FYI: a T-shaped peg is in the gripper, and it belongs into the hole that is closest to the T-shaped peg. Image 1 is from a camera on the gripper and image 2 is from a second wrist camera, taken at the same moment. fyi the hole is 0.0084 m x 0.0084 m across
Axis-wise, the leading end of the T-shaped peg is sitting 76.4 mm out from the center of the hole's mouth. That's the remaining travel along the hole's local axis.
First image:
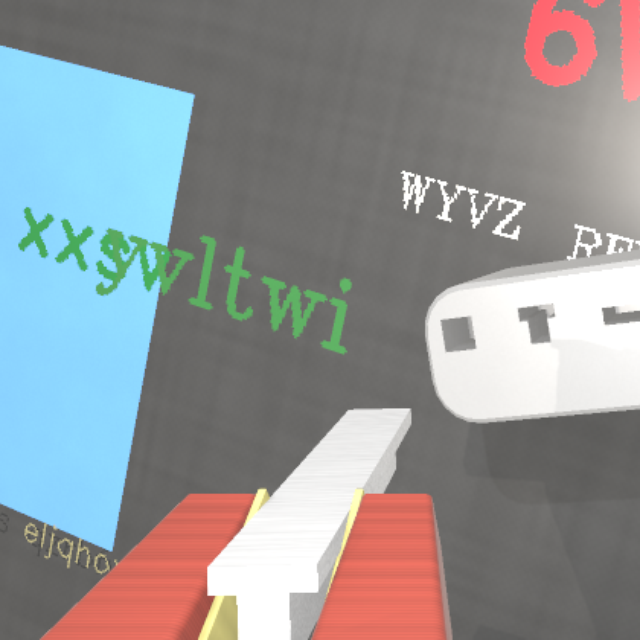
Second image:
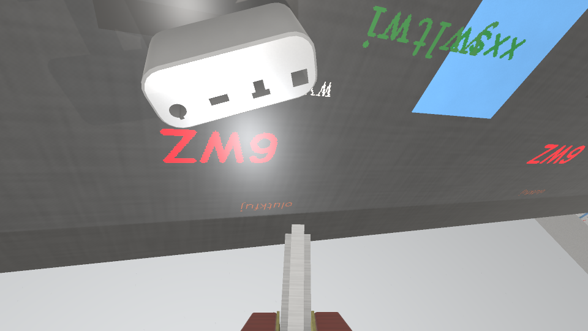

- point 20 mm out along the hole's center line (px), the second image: x=267, y=114
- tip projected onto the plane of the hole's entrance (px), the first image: x=544, y=323
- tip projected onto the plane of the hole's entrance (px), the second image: x=256, y=89
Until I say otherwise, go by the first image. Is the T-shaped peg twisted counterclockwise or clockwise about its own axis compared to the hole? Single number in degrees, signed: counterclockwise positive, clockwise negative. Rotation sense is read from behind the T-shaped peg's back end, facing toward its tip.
-8
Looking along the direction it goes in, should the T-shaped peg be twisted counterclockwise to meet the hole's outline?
Yes.
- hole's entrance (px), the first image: x=538, y=324
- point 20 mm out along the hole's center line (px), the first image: x=511, y=343
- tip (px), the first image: x=380, y=439
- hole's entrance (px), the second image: x=259, y=88
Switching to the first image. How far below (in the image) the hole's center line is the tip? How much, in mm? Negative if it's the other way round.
0
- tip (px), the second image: x=297, y=230
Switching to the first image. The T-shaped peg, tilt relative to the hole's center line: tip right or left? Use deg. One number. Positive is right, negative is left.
-16
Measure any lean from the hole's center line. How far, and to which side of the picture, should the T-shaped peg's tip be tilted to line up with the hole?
16° to the right
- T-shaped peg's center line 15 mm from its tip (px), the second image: x=296, y=283
